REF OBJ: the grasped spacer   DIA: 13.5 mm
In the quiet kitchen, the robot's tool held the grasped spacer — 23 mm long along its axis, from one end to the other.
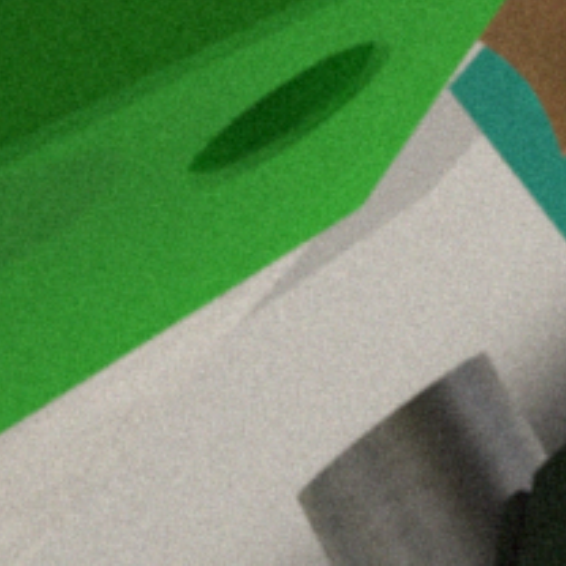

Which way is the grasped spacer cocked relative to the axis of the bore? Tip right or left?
Right
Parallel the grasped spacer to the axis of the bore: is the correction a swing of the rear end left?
No
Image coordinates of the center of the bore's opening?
x=290, y=114
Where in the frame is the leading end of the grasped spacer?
x=394, y=423
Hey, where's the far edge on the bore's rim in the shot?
x=301, y=136
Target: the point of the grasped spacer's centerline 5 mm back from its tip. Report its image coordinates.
x=436, y=498
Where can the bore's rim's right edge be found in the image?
x=381, y=52
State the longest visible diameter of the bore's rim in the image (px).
227 px
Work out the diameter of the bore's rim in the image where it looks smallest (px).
51 px
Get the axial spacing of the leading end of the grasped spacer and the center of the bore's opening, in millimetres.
20.1 mm
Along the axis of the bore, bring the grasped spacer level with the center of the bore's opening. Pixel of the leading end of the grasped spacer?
x=236, y=153
